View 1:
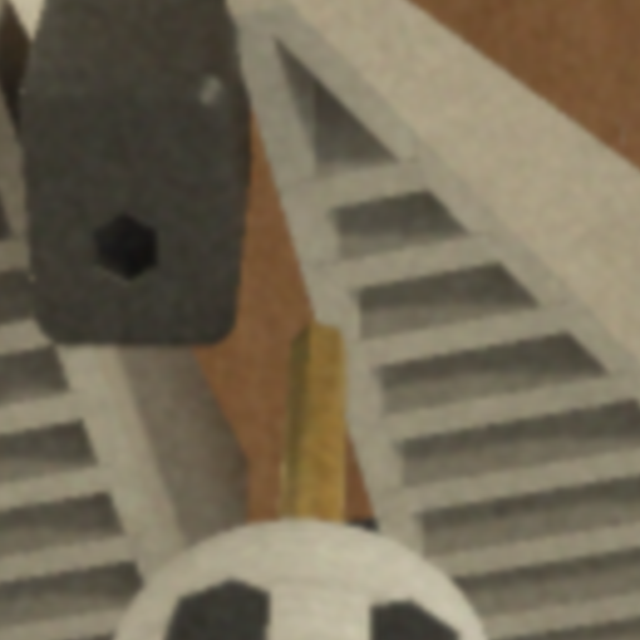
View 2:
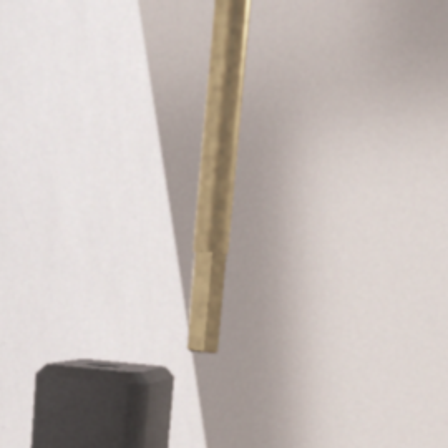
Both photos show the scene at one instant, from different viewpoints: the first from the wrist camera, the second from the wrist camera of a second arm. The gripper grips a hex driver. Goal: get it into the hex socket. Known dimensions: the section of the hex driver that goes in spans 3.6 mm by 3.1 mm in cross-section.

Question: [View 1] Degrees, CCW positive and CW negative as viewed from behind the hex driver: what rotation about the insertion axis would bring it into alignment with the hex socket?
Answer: -15.1°
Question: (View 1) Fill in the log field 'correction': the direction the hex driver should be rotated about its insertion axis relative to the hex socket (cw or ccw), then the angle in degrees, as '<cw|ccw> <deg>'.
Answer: cw 15.1
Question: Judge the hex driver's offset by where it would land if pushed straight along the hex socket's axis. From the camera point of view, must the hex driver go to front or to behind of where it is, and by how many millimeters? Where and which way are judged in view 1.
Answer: To front, 3.4 mm
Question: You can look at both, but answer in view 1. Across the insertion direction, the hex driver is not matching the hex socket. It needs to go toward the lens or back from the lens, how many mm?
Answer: Toward the lens, 3.4 mm.
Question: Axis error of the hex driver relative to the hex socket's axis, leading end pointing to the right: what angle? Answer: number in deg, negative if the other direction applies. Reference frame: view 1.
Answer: 0.0
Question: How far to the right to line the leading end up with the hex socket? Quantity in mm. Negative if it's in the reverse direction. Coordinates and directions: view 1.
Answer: -12.3
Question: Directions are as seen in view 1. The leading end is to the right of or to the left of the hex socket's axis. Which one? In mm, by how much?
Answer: Right, 12.3 mm
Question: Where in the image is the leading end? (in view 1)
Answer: (319, 346)
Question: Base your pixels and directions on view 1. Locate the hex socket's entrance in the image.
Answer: (126, 249)
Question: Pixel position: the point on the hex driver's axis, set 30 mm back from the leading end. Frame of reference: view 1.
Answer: (306, 592)
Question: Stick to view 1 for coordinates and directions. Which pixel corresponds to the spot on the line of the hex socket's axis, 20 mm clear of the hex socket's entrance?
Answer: (101, 398)
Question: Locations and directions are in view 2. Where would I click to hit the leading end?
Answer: (201, 351)
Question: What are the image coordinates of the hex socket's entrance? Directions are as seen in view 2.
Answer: (102, 365)
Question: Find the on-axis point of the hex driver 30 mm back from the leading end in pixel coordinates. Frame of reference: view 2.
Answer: (228, 46)
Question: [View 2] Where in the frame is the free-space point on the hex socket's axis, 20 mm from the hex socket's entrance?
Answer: (116, 178)
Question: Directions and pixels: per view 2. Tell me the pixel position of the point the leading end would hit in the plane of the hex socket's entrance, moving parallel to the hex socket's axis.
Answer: (199, 377)
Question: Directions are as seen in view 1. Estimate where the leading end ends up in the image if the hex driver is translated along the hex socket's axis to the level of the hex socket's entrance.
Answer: (320, 327)
